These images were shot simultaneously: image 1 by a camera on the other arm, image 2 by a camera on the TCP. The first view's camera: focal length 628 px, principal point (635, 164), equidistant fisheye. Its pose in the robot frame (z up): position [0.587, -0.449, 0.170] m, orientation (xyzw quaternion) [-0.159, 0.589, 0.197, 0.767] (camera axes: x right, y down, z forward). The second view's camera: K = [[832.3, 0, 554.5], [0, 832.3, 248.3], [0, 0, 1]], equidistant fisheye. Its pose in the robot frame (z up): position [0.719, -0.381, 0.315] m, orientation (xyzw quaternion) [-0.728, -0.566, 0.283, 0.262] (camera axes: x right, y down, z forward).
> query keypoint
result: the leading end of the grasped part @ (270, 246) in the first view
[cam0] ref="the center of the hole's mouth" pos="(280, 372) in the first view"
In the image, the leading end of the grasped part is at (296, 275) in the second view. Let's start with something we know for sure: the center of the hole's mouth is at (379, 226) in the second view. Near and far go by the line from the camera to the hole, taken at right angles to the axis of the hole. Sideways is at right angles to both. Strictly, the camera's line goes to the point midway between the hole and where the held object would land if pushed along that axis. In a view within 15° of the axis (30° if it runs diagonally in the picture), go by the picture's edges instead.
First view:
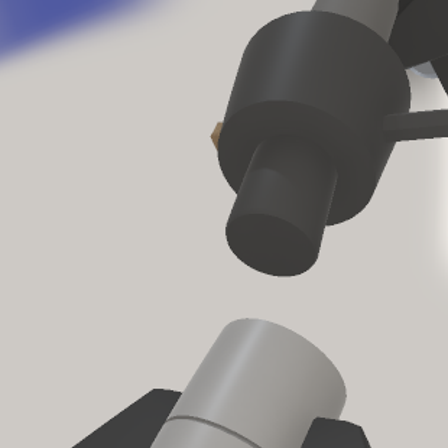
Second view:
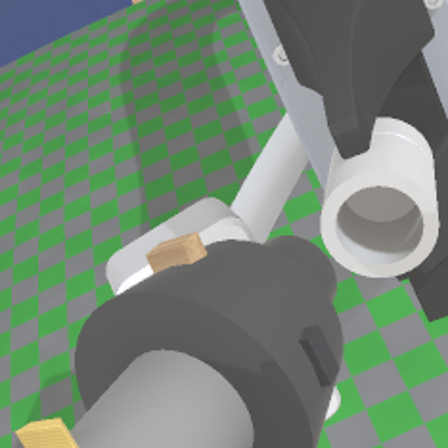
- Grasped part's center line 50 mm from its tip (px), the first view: (342, 42)
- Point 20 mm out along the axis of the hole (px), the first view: (333, 277)
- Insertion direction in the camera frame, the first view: [0.01, 0.48, -0.88]
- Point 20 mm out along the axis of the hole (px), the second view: (377, 295)
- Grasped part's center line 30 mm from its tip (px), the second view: (202, 392)
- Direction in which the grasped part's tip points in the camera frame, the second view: [0.11, -0.43, 0.90]
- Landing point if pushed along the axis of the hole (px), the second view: (303, 239)
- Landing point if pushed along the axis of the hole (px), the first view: (233, 298)
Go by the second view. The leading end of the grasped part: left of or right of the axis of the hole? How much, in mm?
Left, 11.7 mm
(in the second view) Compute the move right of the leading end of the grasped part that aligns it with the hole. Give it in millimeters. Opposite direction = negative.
+11.7
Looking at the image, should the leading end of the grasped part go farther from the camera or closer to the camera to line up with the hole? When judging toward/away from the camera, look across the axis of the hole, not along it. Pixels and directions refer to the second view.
Closer
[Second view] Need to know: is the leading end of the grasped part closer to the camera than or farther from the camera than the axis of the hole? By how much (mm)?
Farther, 4.0 mm
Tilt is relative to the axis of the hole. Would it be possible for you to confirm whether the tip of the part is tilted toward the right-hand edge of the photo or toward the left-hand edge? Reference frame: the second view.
It is tilted toward the right-hand edge.
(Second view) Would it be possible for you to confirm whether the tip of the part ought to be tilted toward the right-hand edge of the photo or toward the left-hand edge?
It ought to be tilted toward the left-hand edge.
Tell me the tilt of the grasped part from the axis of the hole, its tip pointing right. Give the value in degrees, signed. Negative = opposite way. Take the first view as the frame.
+16
